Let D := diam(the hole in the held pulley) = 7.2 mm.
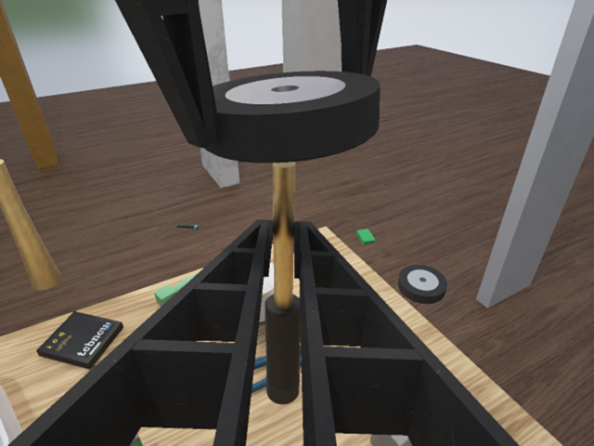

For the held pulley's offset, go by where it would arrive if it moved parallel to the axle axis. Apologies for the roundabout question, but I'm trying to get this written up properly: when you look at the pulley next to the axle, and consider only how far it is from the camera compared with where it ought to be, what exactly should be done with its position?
Move it farther from the camera

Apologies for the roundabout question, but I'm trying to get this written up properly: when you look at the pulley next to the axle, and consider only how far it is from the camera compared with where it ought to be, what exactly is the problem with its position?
It's too close to the camera

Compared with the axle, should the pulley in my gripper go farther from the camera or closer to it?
It should go farther from the camera.

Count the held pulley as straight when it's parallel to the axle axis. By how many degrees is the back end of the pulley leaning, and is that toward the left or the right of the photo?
5°, toward the left.

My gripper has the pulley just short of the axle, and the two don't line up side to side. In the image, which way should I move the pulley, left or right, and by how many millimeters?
Left, 1.3 mm

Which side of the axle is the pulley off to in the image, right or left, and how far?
Right, 1.3 mm
